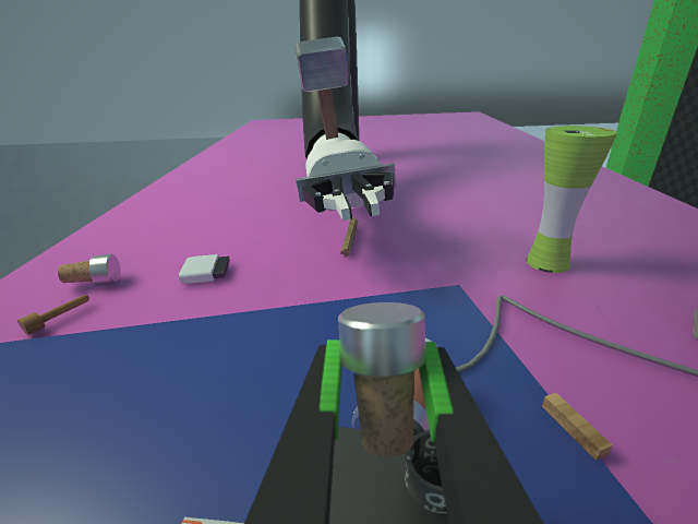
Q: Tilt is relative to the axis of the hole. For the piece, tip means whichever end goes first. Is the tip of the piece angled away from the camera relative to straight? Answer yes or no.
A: no

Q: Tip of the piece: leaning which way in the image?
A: Right

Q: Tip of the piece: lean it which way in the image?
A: Left

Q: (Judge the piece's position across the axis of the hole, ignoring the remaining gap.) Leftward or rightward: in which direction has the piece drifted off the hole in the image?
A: Leftward

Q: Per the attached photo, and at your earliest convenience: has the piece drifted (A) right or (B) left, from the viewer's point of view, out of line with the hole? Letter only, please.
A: B

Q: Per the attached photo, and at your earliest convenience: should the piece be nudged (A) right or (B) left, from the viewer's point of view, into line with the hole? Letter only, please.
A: A

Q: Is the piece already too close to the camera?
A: Yes

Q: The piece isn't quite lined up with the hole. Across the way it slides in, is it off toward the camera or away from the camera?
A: toward

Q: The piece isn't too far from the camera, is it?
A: No, it isn't.
